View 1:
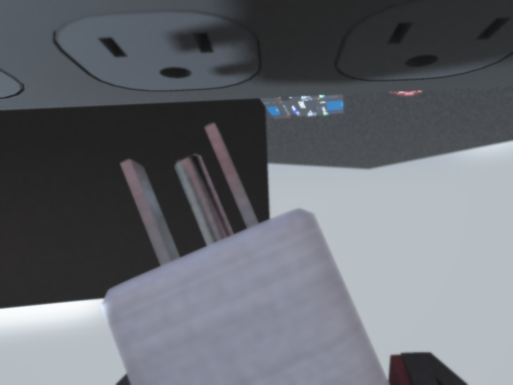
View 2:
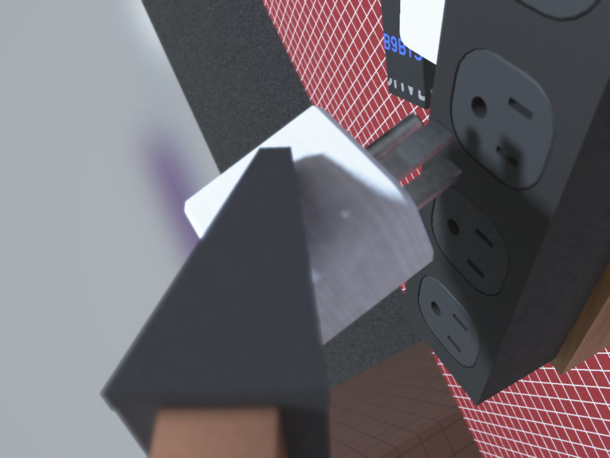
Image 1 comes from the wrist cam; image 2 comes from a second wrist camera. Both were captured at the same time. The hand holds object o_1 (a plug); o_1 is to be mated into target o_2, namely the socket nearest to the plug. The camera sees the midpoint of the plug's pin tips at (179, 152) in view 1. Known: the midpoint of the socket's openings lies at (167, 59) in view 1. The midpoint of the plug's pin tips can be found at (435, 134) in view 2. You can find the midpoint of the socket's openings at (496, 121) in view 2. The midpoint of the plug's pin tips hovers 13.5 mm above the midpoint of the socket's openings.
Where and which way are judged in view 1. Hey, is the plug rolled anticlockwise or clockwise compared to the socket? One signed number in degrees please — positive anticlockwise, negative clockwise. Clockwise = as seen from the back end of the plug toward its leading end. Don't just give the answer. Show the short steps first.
Across its leading end, its midline runs from (137, 170) to (220, 134)
Matched to the socket, that would run from (137, 170) to (220, 134)
So it's rolled about 0°
So: 0

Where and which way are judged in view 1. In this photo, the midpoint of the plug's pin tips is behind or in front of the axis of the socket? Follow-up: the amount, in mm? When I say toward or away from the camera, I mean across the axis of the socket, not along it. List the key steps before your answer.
View 1: leading end at (179, 152), socket at (167, 59)
View 2: leading end at (435, 134), socket at (496, 121)
Let g be the gap along the axis, d the offset away from view 1's camera, and s the offset to the right in view 1
s ≈ 1.5 mm
In view 1 it looks 13.9 mm out along the axis: 0.93 g + 0.36 d = 13.9
In view 2 it looks -2.5 mm across the axis (down is positive): -0.87 d + 0.5 s = -2.5
Solving: g = 13.5 mm, d = 3.7 mm
So: Behind, 3.7 mm

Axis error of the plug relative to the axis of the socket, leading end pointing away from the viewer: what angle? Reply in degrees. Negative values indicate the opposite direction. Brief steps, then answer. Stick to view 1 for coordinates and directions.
If it were straight, the plug would be seen about 80° from end-on
It's seen about 75° from end-on
Its back end leans 80 - 75 = 5° toward the viewer, so its leading end points away from the viewer
So: 5

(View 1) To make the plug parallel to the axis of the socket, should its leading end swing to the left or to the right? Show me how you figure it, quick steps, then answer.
Leading end at (179, 152)
30 mm back along its center line: (254, 333)
If it were straight, that would be at (183, 349)
The difference has a component of 69.9 px to the right
At about 6.71 px/mm, that's 69.9 / 6.71 = 10.4 mm
Its back end leans asin(10.4 / 30) = 20° that way, so its leading end points to the left
So: Right

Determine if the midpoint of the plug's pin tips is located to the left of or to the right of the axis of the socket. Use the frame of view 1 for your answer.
Right

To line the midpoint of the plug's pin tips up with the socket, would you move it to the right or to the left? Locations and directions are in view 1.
Left
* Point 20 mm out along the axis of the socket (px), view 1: (169, 191)
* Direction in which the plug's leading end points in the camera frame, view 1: [-0.39, -0.91, 0.11]
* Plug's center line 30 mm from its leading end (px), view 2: (325, 218)
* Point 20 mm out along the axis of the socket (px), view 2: (421, 152)
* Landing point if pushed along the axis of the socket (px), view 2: (484, 114)
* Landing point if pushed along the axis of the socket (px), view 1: (177, 68)
